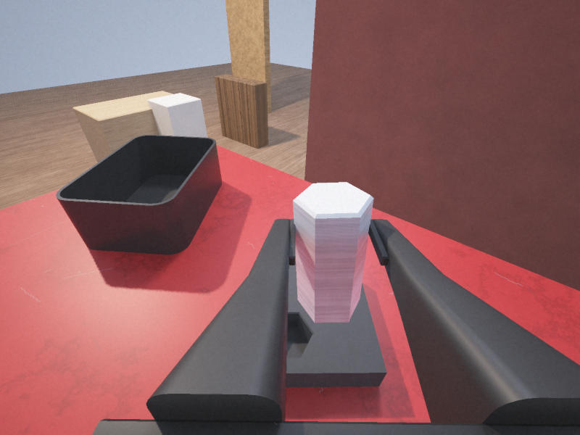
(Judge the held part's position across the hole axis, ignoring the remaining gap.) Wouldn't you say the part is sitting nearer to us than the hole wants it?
Yes
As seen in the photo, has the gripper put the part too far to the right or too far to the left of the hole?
It has put it too far to the right.
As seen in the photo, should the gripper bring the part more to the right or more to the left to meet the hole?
It should bring it more to the left.
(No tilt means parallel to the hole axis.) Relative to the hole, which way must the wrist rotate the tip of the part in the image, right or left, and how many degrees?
Left, 5 degrees
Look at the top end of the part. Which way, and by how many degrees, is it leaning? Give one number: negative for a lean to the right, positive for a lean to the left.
+5°
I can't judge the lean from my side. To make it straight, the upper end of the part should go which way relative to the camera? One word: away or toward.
toward
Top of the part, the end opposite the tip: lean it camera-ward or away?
Camera-ward
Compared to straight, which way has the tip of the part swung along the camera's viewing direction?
Toward the camera
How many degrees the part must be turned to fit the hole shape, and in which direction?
2° counterclockwise
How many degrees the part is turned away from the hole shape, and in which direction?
2° clockwise
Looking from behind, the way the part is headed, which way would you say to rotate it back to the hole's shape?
Counterclockwise.
